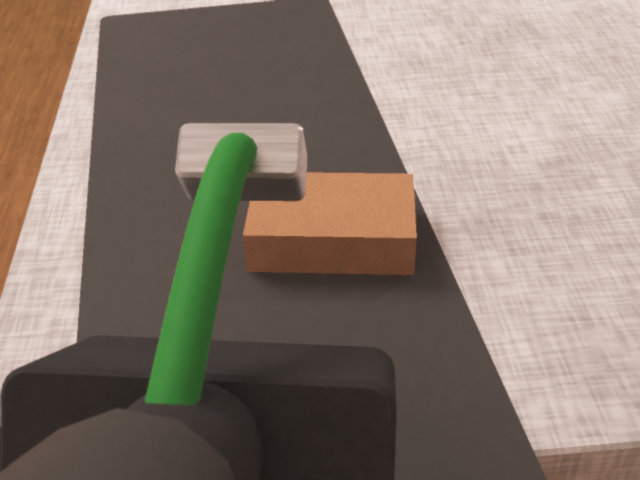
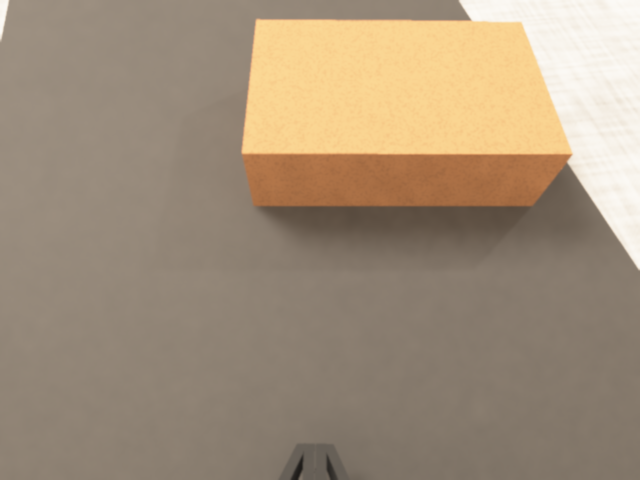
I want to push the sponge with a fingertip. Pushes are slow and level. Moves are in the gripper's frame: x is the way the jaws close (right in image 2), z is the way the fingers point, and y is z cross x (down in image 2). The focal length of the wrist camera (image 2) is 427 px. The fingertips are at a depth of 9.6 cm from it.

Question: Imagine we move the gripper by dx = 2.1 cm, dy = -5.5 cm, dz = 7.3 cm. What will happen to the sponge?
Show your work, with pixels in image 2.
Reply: The push goes from (315, 451) to (386, 143).
In image 2, it goes mostly up.
The center of mass is at (391, 111). Projected to the push's height, it's at (390, 116).
The push's line passes through the center of mass.
Pushing up, through the center of mass, slides it with almost no turn.
Answer: It slides along with almost no turn.

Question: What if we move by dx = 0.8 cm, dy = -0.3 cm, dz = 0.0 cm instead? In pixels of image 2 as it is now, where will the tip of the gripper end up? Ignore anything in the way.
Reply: (349, 442)

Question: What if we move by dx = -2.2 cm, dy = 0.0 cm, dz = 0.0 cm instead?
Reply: (218, 449)

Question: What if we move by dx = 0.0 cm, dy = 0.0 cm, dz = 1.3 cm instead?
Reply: (318, 408)

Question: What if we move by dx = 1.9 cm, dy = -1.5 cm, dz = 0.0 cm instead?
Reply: (406, 402)
